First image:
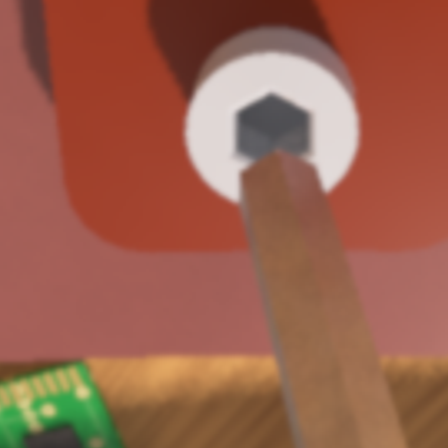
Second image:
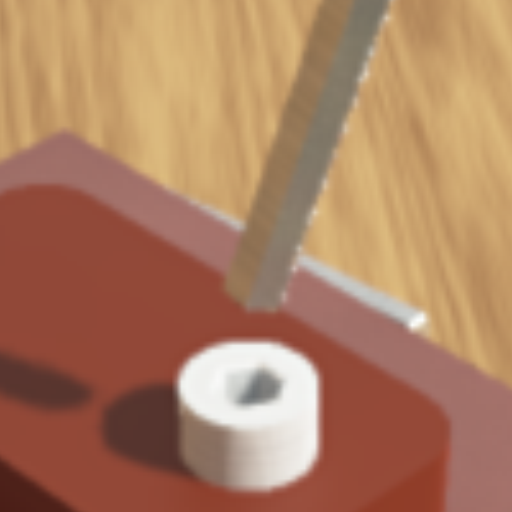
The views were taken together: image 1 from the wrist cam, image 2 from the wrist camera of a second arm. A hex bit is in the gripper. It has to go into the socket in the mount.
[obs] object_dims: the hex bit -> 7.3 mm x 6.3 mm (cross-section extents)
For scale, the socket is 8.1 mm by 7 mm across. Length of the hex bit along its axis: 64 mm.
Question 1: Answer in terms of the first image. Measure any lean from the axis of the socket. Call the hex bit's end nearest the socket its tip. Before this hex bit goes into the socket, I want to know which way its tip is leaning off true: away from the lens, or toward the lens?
Toward the lens

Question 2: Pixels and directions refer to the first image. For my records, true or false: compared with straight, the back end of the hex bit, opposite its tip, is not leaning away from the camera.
False

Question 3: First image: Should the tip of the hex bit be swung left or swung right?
It should be swung right.

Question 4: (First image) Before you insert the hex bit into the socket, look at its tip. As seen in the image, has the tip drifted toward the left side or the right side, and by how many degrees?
The left side, 11 degrees

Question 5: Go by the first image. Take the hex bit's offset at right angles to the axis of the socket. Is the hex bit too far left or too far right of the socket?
right
